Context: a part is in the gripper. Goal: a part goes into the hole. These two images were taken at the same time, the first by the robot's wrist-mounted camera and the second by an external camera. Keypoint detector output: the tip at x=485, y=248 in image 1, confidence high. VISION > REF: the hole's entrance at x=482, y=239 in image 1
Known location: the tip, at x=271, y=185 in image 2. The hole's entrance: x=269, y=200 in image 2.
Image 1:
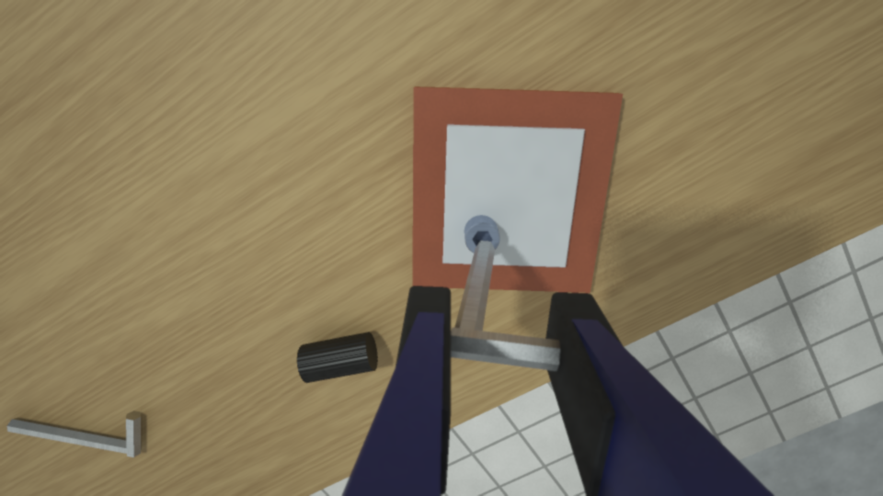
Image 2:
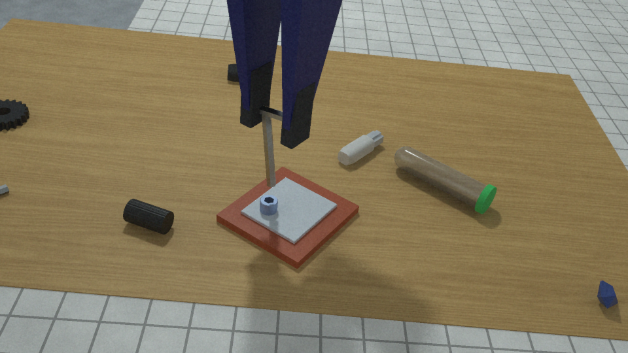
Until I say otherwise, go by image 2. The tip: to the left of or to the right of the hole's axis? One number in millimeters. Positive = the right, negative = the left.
+1.0

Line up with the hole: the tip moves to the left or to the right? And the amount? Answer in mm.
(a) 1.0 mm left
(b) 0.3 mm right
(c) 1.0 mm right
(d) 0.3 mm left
a

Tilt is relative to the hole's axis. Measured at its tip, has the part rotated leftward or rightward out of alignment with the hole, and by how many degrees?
Rightward, 7°

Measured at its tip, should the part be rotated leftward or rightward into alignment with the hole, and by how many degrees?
Leftward, 7°

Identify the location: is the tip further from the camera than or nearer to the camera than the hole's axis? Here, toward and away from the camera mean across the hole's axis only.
Further

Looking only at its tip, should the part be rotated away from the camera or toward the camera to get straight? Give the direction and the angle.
Away from the camera, 5°

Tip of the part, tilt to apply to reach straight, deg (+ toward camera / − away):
-5°
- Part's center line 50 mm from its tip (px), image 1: x=469, y=324
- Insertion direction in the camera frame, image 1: [0.02, -0.37, 0.93]
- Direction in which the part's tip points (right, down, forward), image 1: [0.16, -0.37, 0.92]
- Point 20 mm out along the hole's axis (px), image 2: x=270, y=178
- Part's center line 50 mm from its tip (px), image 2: x=267, y=122
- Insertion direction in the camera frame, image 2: [-0.10, 0.79, 0.61]
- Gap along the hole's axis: 12.9 mm
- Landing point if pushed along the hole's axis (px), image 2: x=270, y=199
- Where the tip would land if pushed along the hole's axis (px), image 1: x=482, y=235
